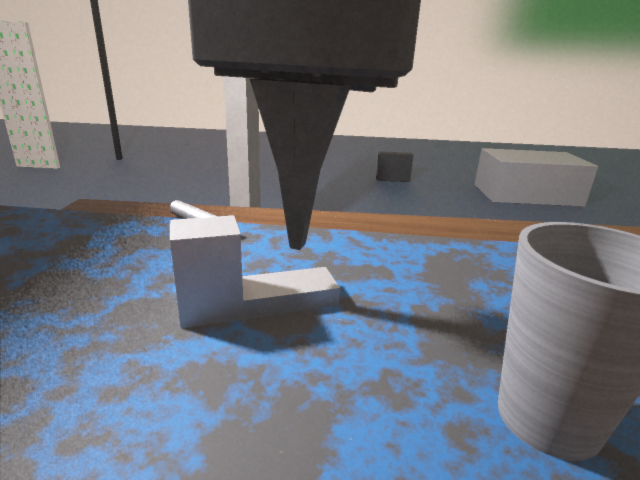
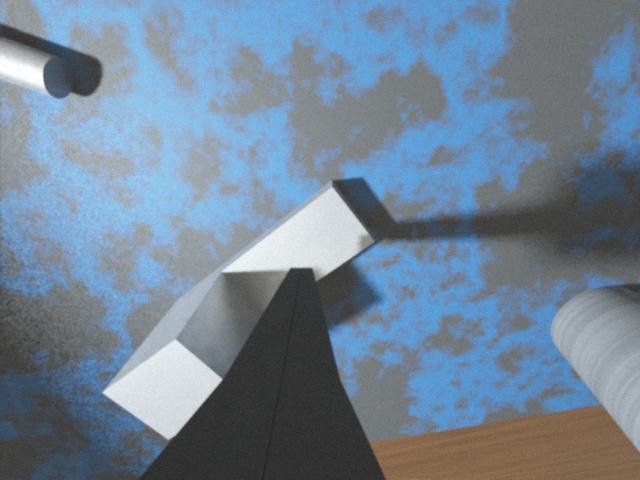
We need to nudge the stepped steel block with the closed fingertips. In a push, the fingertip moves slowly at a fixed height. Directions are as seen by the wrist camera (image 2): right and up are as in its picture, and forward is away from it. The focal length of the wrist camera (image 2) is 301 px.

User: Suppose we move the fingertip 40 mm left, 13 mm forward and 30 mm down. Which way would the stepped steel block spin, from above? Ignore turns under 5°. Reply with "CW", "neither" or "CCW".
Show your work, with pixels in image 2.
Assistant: The push goes from (302, 276) to (217, 337).
In image 2, it goes mostly left.
The center of mass is at (230, 311). Projected to the push's height, it's at (219, 335).
The push's line passes through the center of mass.
Pushing left, through the center of mass, slides it with almost no turn.
Answer: neither

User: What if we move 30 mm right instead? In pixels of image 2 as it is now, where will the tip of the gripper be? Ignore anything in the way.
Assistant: (373, 277)

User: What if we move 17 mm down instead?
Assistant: (302, 318)
